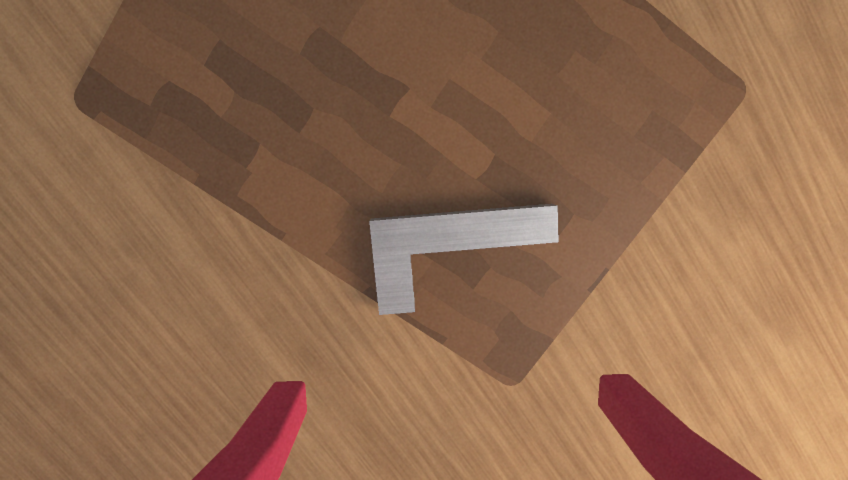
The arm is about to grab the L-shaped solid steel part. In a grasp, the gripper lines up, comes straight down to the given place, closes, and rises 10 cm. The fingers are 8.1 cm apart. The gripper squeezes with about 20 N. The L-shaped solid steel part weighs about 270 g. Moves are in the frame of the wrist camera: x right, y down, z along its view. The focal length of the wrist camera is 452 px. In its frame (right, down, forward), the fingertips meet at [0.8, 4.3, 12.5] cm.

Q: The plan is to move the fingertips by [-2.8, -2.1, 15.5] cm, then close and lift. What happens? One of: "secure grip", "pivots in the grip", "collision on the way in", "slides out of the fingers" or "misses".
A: secure grip

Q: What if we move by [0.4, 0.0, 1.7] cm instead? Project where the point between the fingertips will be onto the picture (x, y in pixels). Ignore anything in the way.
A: [462, 376]

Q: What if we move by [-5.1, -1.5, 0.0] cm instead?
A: [269, 340]
